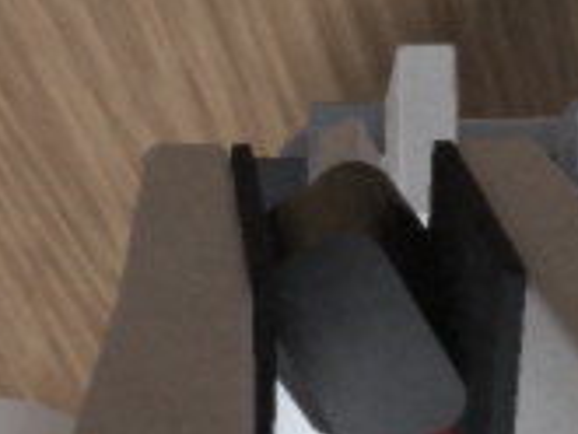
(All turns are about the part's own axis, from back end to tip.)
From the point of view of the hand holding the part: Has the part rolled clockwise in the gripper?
no

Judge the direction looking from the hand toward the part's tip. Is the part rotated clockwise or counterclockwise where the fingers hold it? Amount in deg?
30° counterclockwise
